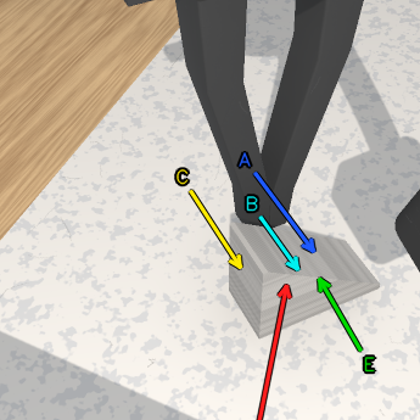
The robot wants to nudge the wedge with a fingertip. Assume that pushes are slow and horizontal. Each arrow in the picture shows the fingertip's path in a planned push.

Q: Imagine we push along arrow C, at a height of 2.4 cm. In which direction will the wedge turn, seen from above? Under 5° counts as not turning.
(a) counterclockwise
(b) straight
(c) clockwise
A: a
